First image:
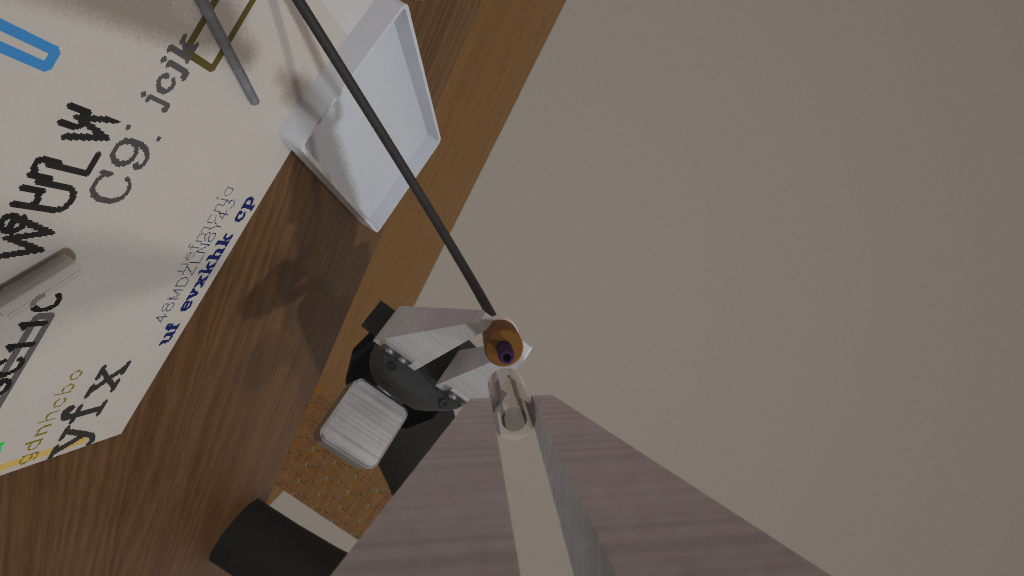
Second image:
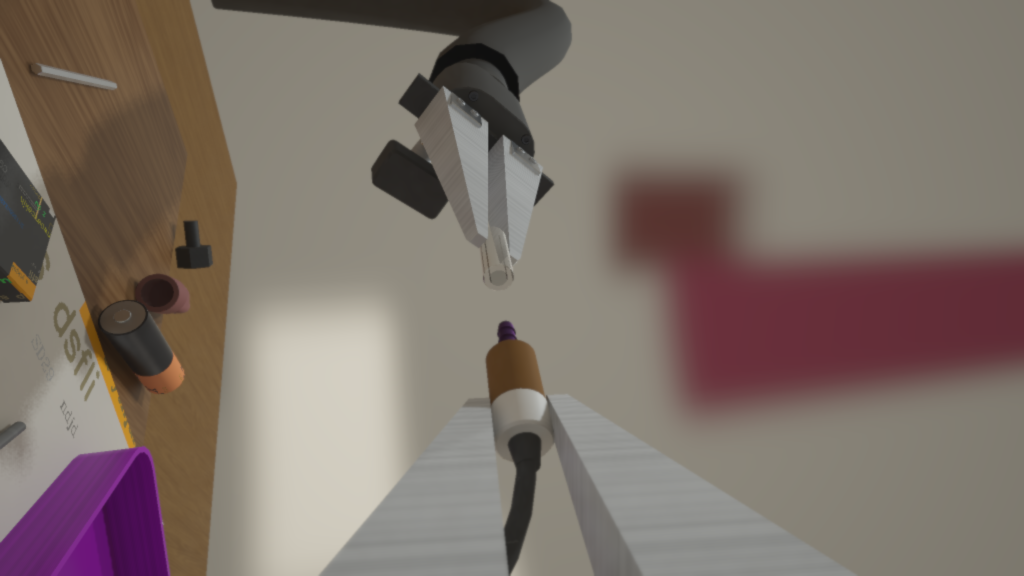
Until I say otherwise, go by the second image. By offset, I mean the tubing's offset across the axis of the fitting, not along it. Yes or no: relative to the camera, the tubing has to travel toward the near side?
No
